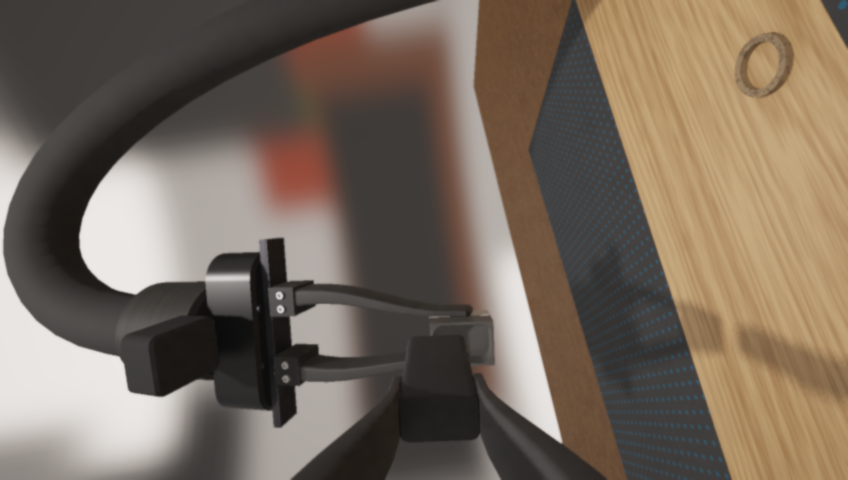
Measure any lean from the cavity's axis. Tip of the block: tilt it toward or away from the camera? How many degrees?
Away, 2°
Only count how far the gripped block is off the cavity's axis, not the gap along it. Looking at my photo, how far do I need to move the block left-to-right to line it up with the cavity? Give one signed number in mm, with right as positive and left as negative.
+12 mm
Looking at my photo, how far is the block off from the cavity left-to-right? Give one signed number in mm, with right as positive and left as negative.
-12 mm
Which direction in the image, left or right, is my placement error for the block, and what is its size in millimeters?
Left, 12 mm
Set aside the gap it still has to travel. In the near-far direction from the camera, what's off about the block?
It's too near the camera.
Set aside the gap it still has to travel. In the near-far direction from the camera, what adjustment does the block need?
Move it farther from the camera.
